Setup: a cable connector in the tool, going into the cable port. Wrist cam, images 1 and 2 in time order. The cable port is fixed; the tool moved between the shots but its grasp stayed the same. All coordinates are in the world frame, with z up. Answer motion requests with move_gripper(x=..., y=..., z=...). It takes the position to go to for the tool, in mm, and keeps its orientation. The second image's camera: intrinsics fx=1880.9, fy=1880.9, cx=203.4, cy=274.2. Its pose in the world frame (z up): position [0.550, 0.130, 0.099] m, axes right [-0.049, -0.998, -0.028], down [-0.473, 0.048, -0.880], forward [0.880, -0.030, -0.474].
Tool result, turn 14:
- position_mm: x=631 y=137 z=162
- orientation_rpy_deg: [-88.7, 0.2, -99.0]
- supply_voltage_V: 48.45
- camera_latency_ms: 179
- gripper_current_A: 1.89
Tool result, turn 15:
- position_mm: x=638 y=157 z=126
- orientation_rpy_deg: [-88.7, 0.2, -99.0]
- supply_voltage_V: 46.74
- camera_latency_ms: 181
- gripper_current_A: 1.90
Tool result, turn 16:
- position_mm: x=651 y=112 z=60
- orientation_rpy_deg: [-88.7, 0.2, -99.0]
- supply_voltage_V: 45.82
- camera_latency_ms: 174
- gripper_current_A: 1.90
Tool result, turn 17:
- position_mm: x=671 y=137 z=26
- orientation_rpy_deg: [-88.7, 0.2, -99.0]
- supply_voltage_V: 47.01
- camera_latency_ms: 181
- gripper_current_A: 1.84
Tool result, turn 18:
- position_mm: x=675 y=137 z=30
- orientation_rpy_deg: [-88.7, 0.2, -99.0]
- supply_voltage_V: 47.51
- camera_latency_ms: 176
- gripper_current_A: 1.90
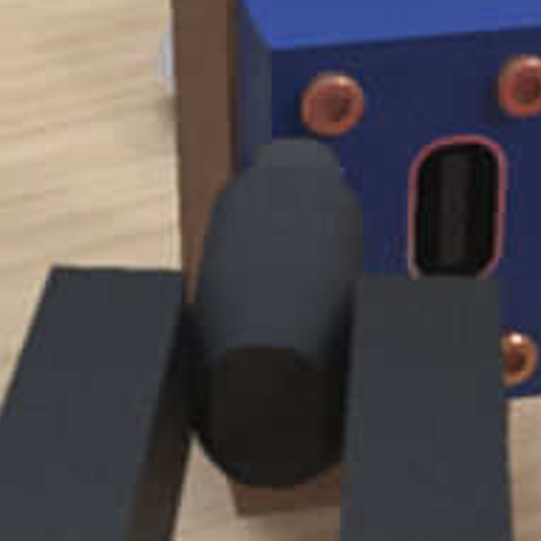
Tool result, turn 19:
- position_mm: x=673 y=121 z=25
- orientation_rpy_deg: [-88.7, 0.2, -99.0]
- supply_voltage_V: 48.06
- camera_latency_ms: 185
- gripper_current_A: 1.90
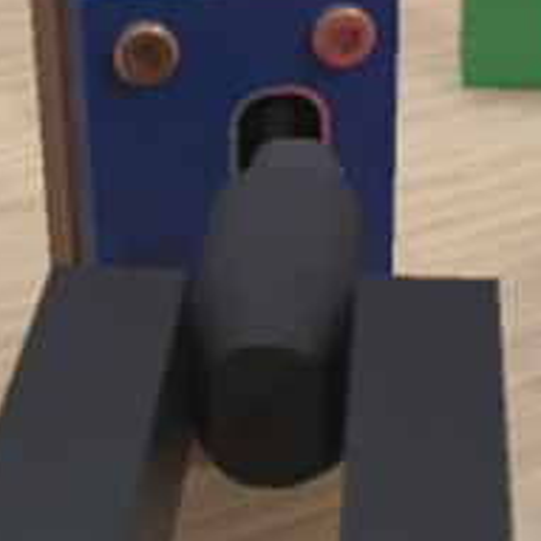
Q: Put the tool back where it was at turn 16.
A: move_gripper(x=651, y=112, z=60)
